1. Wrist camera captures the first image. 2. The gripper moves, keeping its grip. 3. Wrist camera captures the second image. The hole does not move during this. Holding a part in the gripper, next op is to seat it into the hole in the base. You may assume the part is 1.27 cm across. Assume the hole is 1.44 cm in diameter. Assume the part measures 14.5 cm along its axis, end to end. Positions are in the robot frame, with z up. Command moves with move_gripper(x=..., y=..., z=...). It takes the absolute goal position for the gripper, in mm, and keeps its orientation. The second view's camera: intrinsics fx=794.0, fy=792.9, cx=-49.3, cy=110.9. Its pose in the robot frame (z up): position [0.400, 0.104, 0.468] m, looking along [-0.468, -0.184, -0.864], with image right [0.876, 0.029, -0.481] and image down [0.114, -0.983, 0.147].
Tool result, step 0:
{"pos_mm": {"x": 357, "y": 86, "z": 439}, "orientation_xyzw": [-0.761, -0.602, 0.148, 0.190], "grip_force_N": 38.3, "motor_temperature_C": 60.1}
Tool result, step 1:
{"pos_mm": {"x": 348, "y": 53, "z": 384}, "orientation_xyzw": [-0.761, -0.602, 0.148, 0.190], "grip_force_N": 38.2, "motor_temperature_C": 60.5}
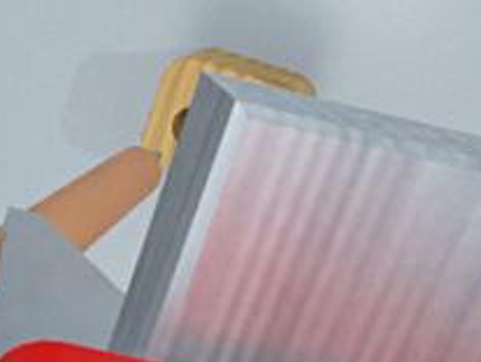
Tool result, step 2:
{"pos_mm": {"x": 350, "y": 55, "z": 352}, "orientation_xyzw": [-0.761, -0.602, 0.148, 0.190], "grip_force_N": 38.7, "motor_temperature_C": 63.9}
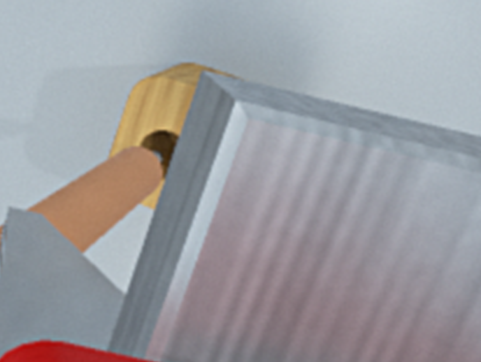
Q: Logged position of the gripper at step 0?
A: {"x": 357, "y": 86, "z": 439}

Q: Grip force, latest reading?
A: 38.7 N

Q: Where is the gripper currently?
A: {"x": 350, "y": 55, "z": 352}

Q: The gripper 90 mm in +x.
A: move_gripper(x=440, y=55, z=352)
